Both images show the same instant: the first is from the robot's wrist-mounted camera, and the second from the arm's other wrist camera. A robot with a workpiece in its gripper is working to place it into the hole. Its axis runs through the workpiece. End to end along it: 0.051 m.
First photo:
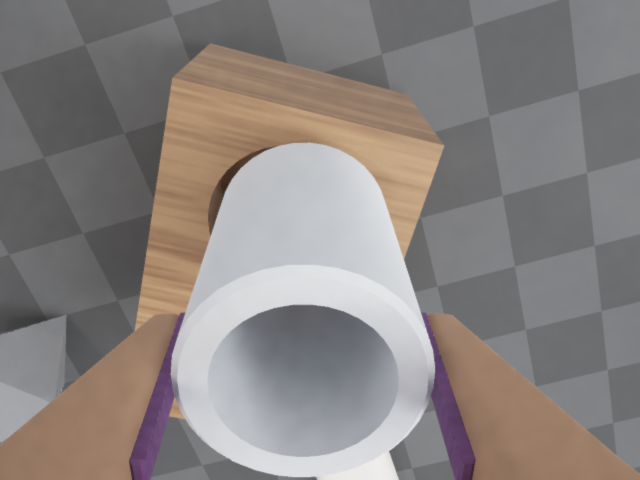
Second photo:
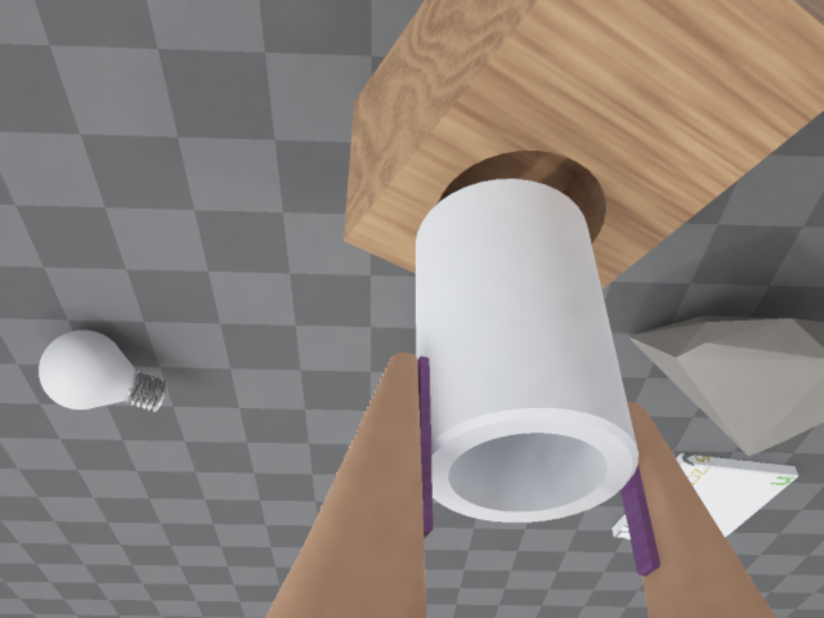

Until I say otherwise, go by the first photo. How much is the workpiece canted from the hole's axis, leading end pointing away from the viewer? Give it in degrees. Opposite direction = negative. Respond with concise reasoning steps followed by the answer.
If it were straight, the workpiece would be seen about 24° from end-on
It's seen about 24° from end-on
Its rear end leans 24 - 24 = 0°
So: 0
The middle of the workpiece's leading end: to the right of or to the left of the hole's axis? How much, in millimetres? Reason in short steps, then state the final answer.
Leading end at (303, 223), hole at (288, 223)
Gap along the axis ≈ 6.4 mm
Pushed straight in, it lands at (303, 211)
Its miss has a component of 15.1 px to the right
Scale that way ≈ 4.63 px/mm
Offset = 15.1 / 4.63 = 3.3 mm
So: 3.3 mm right
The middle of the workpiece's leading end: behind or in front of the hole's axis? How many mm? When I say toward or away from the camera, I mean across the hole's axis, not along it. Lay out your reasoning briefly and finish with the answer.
The first photo: leading end at (303, 223), hole at (288, 223)
The second photo: leading end at (501, 246), hole at (519, 219)
Let g be the gap along the axis, d the offset away from the first photo's camera, and s the offset to the right in the first photo
s ≈ 3.3 mm
In the first photo it looks -0.1 mm out along the axis: 0.4 g + 0.91 d - 0.03 s = -0.1
In the second photo it looks 4.7 mm out along the axis: 0.68 g - 0.61 d - 0.41 s = 4.7
Solving: g = 6.4 mm, d = -2.8 mm
So: 2.8 mm in front
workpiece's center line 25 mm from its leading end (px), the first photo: (303, 284)
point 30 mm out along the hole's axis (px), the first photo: (283, 293)
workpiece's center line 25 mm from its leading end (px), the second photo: (512, 344)
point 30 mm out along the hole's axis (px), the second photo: (535, 333)
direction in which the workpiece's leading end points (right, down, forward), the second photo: [0.00, -0.75, 0.66]
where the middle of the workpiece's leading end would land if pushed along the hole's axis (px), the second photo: (498, 225)
